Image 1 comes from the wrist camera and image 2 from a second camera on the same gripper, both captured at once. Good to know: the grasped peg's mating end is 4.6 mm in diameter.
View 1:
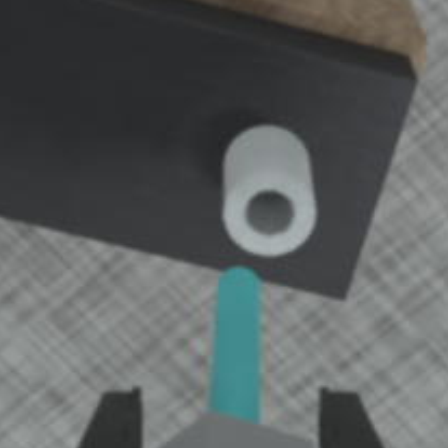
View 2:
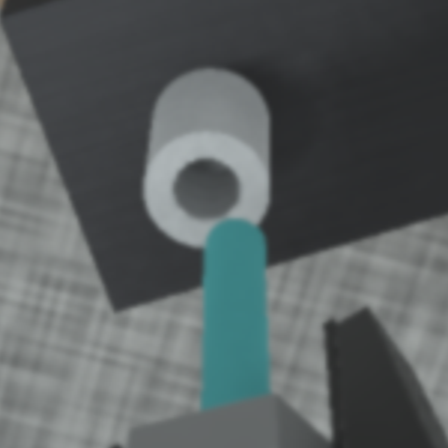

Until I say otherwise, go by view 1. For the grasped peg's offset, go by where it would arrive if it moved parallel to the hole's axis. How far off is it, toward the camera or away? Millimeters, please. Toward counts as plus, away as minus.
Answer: -0.9 mm
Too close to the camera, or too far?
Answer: Too far.
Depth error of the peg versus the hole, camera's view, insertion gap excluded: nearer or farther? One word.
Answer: farther
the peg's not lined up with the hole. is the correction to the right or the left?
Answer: to the right
